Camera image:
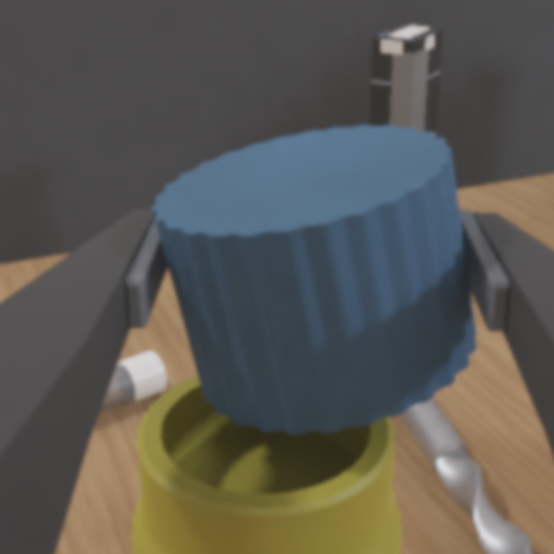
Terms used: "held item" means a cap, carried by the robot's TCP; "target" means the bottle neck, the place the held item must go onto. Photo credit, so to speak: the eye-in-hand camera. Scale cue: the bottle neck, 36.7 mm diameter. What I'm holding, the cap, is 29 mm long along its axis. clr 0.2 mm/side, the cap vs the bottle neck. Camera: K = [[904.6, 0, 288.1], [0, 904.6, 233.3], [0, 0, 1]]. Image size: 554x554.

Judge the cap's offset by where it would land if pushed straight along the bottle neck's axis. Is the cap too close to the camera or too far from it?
Too far
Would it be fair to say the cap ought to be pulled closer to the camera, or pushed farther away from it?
pulled
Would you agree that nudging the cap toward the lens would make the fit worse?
No
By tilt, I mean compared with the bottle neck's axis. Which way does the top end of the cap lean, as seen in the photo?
Left
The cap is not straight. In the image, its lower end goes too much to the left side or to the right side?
right
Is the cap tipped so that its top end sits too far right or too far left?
left
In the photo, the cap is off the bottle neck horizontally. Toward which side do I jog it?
The left side
